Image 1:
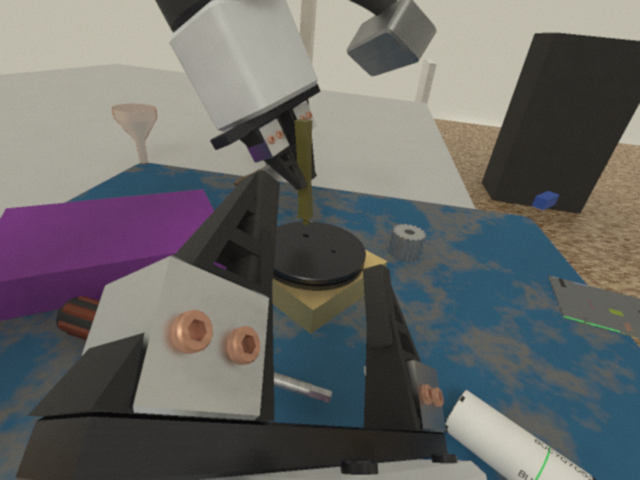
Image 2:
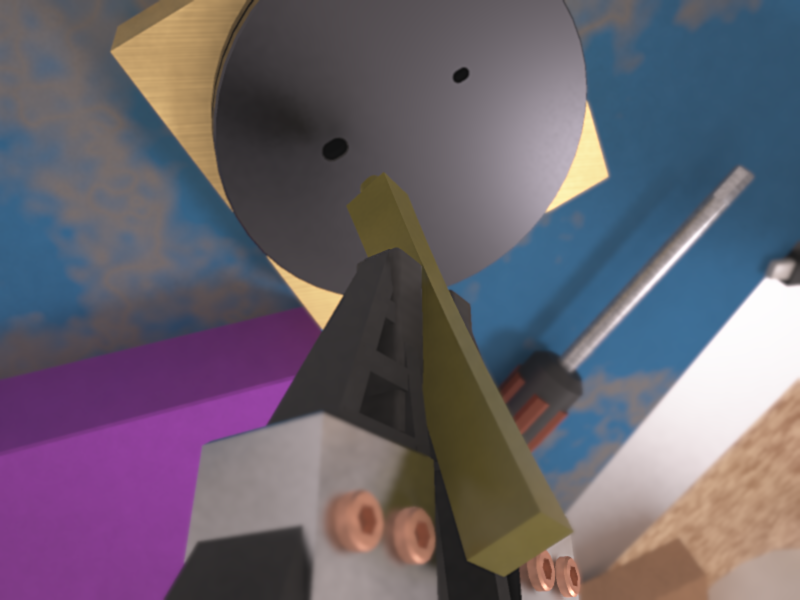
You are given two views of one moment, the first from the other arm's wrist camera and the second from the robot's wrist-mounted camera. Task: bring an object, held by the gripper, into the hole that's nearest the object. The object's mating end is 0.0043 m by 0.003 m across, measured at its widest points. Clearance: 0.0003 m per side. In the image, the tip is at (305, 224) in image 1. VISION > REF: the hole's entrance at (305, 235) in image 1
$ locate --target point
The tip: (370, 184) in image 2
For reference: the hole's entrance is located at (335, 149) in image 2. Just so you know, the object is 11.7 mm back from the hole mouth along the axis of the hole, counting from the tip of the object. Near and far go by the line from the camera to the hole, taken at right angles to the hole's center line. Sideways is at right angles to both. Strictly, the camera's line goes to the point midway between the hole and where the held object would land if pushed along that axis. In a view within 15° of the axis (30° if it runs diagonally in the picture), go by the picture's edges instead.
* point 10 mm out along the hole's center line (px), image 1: (306, 223)
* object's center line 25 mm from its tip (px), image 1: (304, 191)
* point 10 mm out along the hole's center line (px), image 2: (346, 170)
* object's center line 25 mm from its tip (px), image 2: (405, 267)
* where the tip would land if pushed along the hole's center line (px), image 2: (355, 159)
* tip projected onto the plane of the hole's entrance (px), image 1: (304, 238)
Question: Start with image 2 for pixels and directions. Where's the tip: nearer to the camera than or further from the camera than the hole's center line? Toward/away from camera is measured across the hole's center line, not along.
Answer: further
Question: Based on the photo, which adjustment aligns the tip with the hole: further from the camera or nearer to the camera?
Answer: nearer
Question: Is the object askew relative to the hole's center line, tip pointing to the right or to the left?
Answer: right
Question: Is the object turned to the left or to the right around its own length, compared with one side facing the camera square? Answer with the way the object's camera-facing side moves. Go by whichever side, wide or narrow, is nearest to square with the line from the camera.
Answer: left
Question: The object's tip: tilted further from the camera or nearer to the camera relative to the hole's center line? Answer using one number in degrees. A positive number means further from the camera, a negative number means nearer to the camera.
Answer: -3
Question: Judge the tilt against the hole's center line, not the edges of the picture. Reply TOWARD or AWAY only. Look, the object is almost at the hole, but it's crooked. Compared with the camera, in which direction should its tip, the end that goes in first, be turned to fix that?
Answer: AWAY
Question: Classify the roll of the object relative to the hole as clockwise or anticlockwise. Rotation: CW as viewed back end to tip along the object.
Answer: anticlockwise
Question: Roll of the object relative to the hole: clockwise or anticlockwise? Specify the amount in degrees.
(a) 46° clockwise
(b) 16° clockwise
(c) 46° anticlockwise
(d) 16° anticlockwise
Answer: d
